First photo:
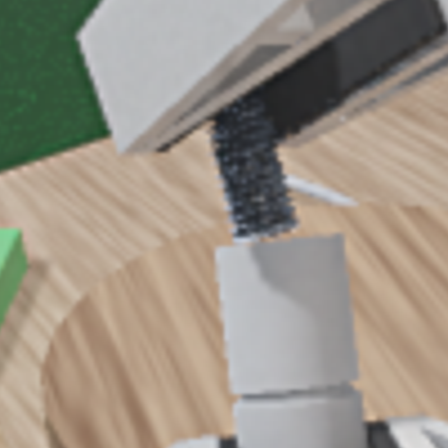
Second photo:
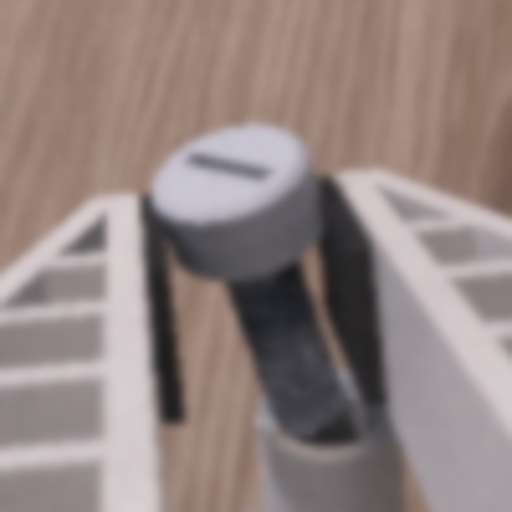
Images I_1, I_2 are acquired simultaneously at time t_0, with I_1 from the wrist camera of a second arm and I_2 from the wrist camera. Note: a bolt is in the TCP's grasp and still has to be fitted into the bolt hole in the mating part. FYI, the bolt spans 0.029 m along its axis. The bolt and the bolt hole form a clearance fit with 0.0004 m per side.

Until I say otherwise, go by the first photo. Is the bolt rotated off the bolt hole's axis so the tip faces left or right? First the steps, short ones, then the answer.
Tip at (266, 234)
10 mm back along its center line: (244, 146)
If it were straight, that would be at (256, 144)
The difference has a component of 11.9 px left
At about 9.11 px/mm, that's 11.9 / 9.11 = 1.3 mm
Its tail end leans asin(1.3 / 10) = 7° that way, so its tip points right
=> right

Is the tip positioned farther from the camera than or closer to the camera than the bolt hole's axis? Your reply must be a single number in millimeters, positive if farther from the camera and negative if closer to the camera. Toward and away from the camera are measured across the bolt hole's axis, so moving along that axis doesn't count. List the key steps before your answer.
The first photo: tip at (266, 234), bolt hole at (278, 240)
The second photo: tip at (308, 408), bolt hole at (328, 412)
Let g be the gap along the axis, d the offset away from the first photo's camera, and s the offset to the right in the first photo
s ≈ -1.3 mm
In the first photo it looks 0.9 mm out along the axis: 1.0 g - 0.02 d = 0.9
In the second photo it looks -2.0 mm across the axis (right is positive): 0.67 d + 0.74 s = -2.0
Solving: g = 0.9 mm, d = -1.5 mm
=> -1.5

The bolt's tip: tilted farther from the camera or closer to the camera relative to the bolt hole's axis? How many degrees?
farther, 9°
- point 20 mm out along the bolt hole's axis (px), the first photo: (258, 63)
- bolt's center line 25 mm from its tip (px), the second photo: (239, 204)
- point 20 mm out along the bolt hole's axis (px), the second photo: (316, 243)
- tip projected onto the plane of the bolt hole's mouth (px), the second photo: (309, 415)
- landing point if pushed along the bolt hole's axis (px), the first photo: (267, 242)
